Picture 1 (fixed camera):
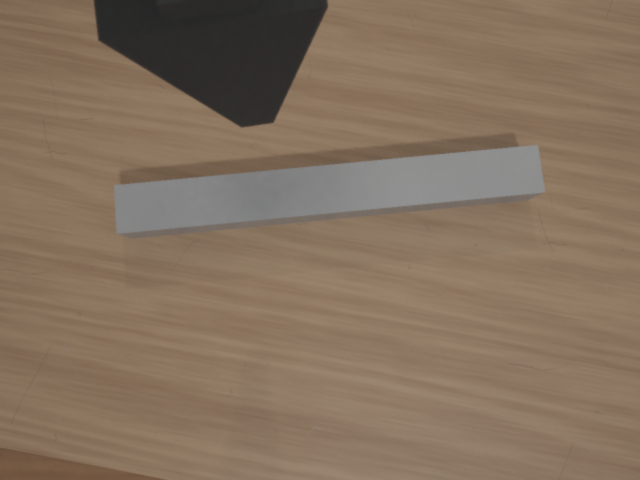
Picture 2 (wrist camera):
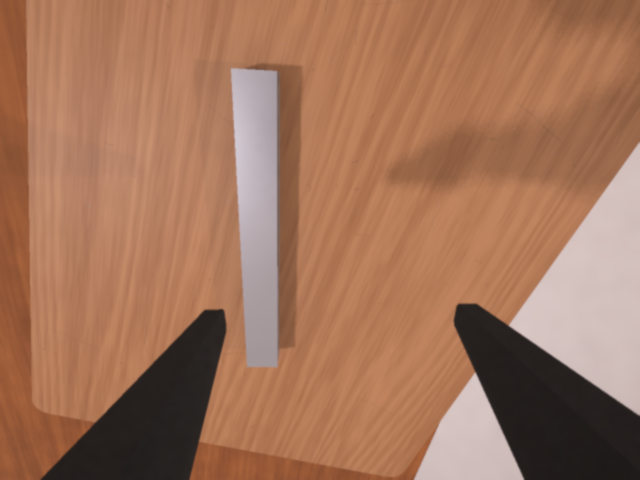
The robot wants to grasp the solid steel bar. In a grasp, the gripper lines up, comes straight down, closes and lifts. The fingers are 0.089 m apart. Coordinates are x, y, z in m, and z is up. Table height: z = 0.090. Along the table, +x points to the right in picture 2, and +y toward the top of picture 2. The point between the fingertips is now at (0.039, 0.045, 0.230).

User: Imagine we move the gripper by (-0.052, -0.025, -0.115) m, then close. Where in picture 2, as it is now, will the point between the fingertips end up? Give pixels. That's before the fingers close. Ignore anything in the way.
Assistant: (256, 247)

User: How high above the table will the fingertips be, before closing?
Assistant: 0.025 m

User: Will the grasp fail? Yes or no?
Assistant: Yes

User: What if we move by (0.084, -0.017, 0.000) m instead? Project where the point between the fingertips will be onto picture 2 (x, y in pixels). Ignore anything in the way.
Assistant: (542, 345)

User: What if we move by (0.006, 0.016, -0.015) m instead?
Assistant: (354, 261)

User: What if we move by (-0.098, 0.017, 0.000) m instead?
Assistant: (69, 281)

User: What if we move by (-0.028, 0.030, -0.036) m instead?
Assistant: (274, 210)

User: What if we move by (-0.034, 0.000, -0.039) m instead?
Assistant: (264, 268)

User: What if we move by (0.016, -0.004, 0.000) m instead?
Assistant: (382, 324)

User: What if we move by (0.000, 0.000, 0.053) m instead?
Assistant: (360, 454)

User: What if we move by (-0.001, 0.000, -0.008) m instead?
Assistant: (336, 303)
